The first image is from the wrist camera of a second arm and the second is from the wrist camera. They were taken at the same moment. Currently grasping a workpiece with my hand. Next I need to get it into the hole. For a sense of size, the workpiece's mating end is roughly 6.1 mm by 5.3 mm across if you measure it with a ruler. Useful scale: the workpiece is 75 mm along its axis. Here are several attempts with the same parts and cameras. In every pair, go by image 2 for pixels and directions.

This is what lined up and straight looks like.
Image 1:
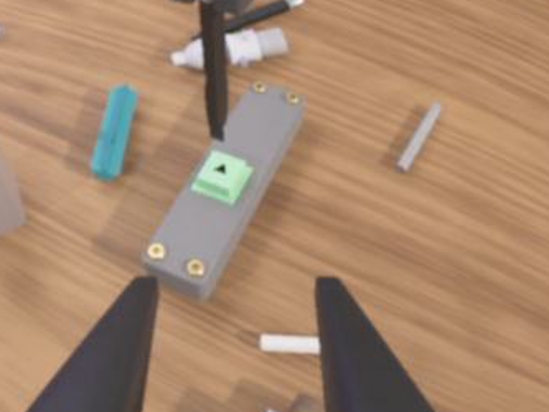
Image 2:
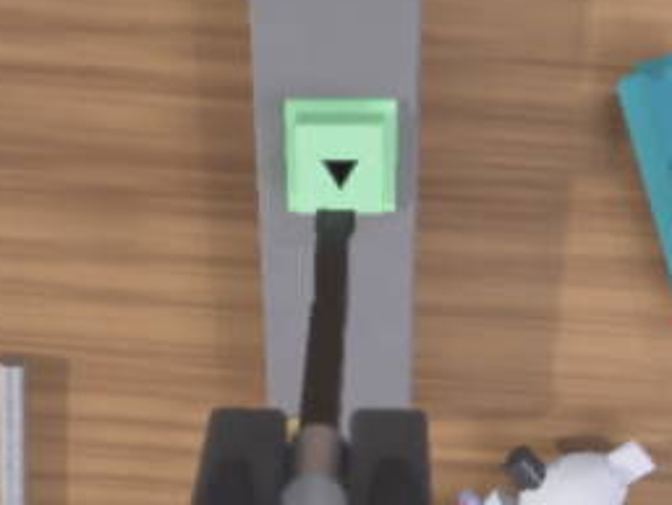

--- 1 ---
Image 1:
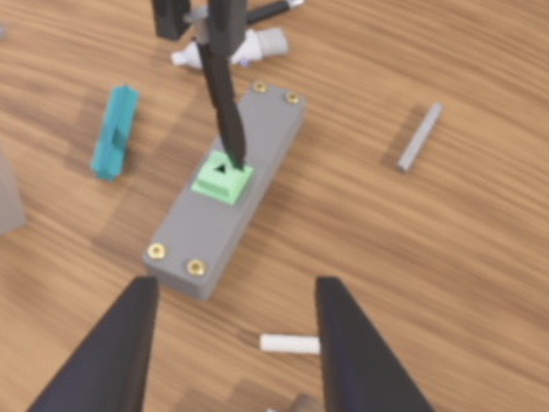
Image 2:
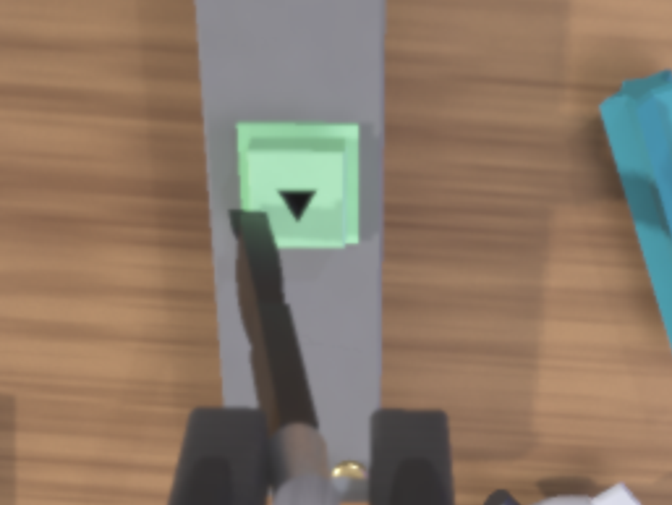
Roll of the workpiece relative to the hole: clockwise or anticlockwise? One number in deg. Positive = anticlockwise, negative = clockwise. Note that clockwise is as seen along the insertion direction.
-9

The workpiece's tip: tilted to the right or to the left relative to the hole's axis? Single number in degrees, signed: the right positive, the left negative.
-10

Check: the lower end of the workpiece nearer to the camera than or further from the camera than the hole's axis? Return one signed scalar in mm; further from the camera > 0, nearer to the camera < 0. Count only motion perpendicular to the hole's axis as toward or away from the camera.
4

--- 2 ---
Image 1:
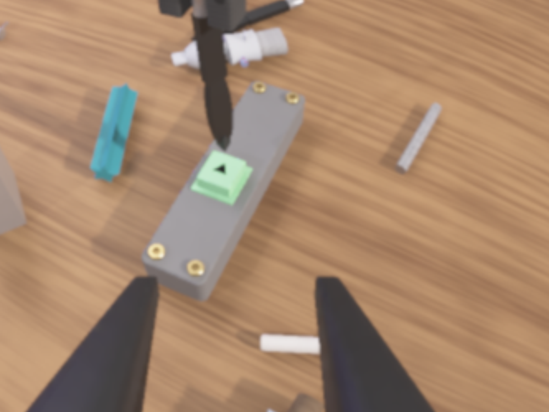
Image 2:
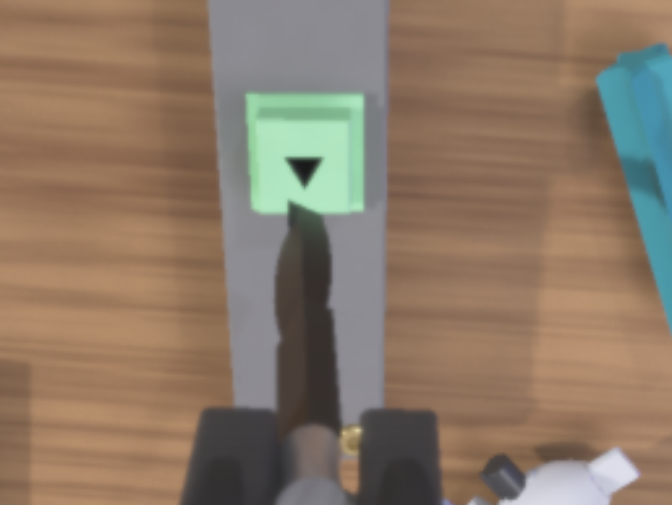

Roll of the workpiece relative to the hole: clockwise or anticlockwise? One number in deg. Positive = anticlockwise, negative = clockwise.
-27

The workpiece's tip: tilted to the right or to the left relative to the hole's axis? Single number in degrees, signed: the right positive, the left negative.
-4

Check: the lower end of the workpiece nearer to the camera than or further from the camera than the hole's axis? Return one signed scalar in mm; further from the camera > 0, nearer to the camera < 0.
3
